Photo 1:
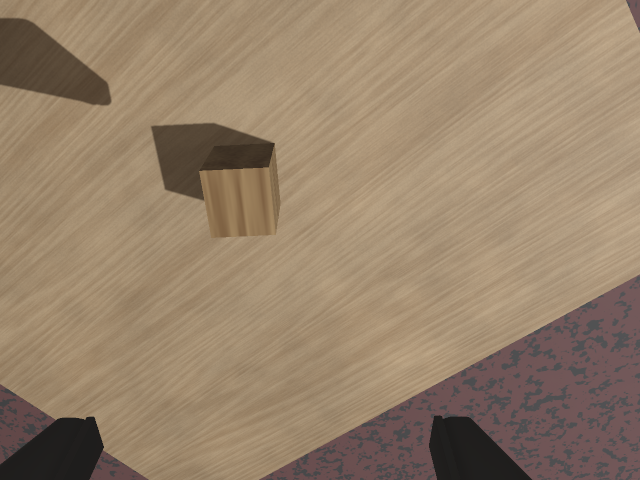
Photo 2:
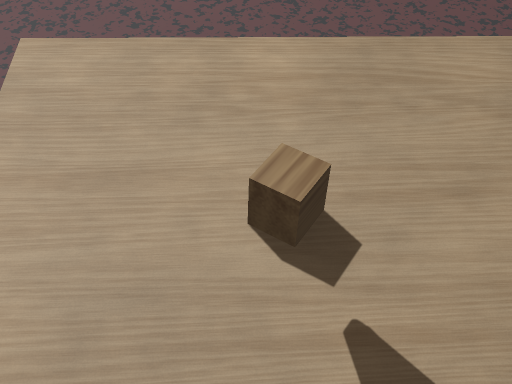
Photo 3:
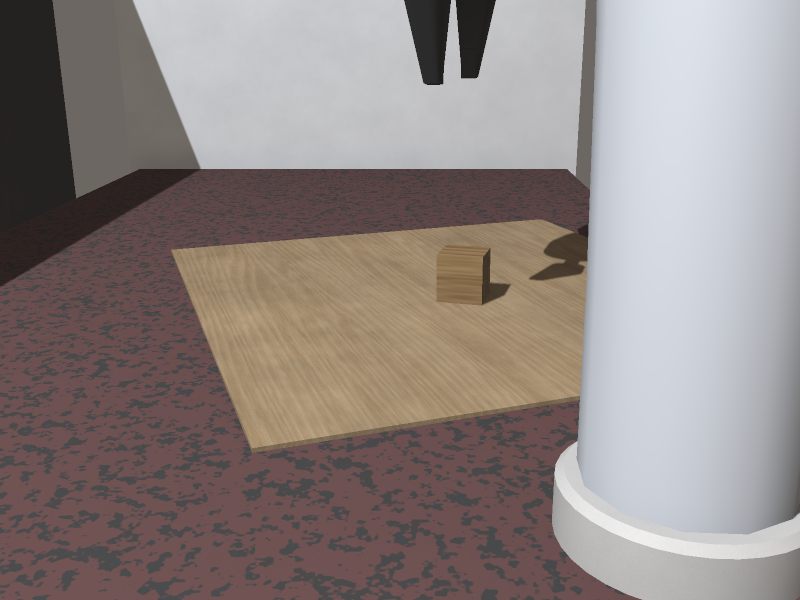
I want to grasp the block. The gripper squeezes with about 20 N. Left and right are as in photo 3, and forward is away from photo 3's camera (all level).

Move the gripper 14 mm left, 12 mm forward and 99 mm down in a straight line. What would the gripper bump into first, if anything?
Nothing
